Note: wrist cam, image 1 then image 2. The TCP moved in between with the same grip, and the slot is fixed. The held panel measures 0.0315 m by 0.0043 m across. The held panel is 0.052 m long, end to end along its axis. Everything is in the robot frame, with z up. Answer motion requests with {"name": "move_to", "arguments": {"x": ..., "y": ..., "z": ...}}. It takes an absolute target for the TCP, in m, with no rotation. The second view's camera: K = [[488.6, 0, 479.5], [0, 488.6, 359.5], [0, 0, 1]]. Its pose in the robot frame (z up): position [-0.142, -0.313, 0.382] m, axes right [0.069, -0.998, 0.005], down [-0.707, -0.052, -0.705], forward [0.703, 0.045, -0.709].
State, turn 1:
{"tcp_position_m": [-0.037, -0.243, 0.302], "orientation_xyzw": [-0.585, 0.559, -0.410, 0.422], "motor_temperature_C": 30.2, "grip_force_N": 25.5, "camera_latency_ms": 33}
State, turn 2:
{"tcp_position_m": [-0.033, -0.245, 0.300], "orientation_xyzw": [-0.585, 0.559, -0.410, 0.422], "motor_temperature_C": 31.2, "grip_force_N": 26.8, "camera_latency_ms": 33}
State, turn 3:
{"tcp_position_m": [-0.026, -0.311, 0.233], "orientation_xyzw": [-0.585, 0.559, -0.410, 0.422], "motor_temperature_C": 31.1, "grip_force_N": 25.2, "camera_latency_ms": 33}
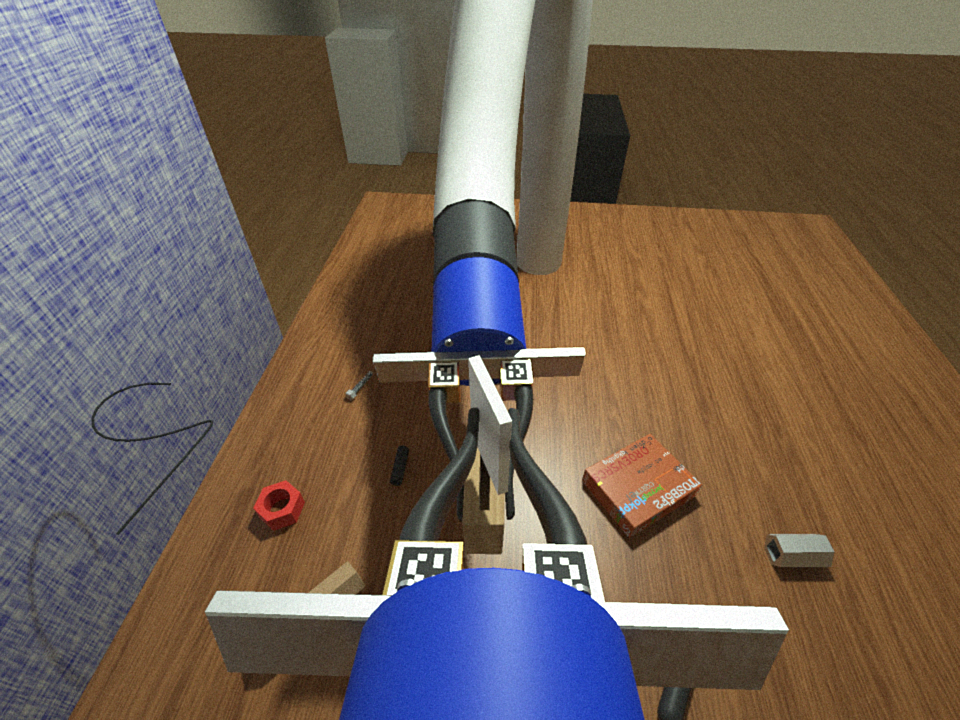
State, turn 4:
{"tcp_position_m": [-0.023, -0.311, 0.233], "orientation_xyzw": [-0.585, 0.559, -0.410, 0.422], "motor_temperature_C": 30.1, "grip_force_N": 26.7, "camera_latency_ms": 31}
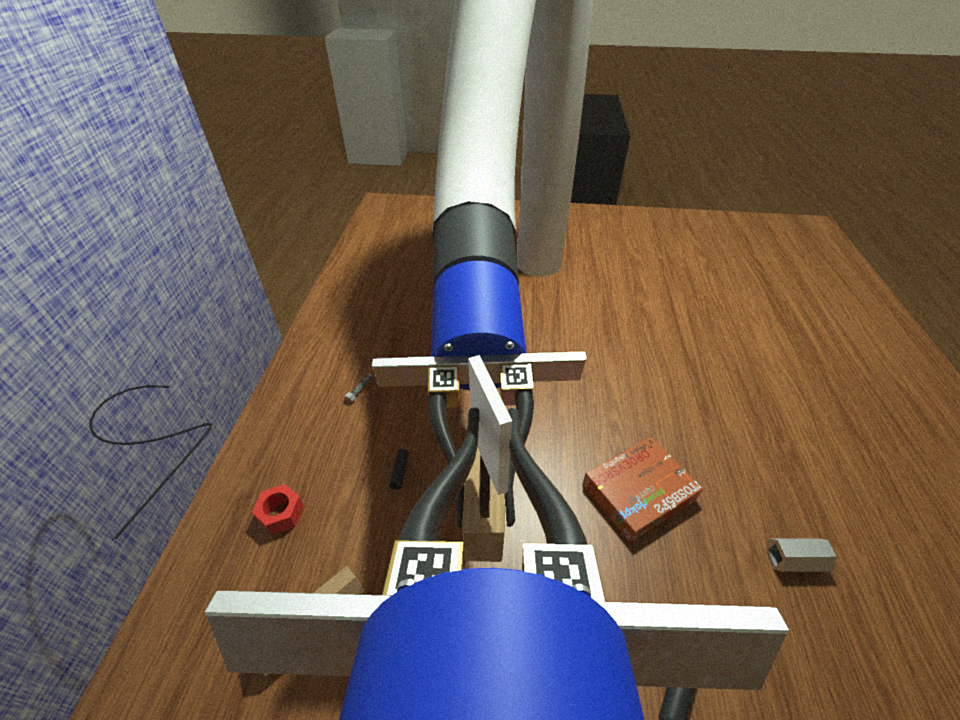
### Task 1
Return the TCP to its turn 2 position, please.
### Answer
{"name": "move_to", "arguments": {"x": -0.033, "y": -0.245, "z": 0.300}}
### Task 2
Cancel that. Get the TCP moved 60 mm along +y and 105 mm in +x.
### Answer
{"name": "move_to", "arguments": {"x": 0.082, "y": -0.251, "z": 0.233}}
